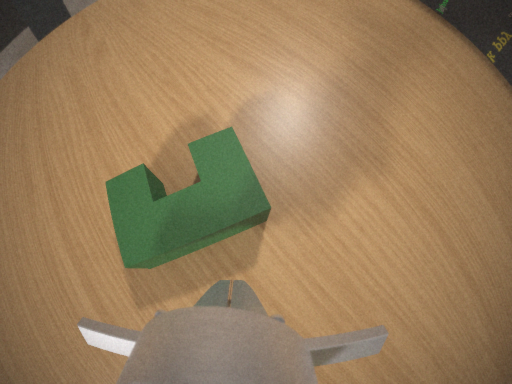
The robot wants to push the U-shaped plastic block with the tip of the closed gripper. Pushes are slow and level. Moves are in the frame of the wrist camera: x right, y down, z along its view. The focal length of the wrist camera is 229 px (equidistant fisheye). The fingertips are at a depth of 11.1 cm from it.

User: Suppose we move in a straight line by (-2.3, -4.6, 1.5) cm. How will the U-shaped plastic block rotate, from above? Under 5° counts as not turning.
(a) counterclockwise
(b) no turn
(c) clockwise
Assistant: a

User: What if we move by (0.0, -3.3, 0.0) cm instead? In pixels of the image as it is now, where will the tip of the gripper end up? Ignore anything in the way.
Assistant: (230, 221)
